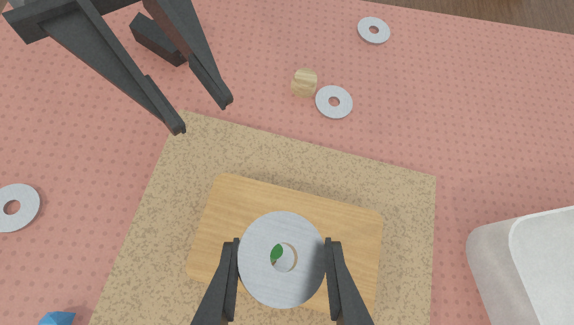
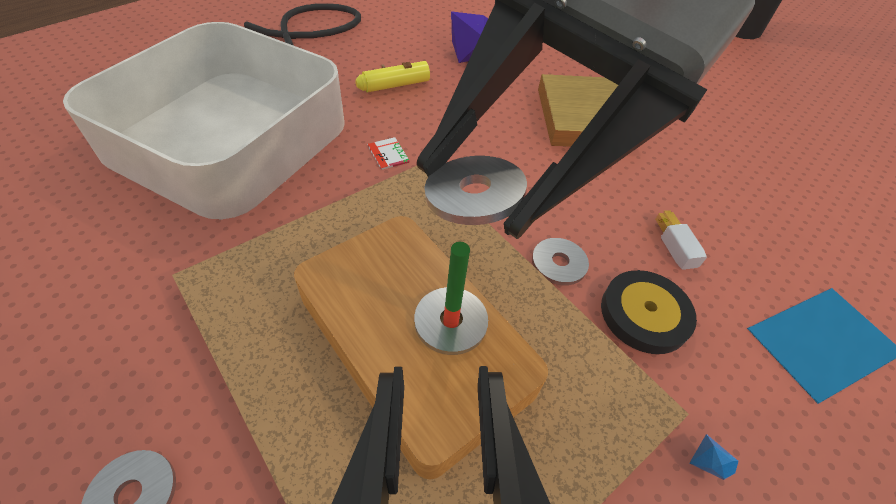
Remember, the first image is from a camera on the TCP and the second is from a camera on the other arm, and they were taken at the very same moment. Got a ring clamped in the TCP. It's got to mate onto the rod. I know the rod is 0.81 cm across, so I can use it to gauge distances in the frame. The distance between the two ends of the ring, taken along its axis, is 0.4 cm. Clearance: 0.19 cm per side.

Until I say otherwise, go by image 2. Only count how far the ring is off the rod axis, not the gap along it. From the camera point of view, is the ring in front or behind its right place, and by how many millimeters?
Behind, 4.7 mm
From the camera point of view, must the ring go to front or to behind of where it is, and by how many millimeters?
To front, 4.7 mm
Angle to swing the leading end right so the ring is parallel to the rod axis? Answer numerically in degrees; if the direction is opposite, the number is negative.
-9
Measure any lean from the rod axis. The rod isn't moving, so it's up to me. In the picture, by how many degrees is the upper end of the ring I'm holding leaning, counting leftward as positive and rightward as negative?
9°
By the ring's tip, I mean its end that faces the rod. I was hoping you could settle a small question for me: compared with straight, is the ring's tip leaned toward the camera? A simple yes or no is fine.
Yes
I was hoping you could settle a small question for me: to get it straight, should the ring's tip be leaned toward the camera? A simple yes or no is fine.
No
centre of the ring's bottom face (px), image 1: (281, 257)
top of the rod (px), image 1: (275, 250)
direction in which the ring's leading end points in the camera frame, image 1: [-0.31, 0.34, 0.89]
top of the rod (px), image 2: (460, 249)
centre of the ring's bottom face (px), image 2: (475, 192)
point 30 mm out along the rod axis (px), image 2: (467, 198)
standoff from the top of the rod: 28.9 mm
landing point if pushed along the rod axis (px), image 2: (468, 241)
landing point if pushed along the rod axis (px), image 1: (275, 261)
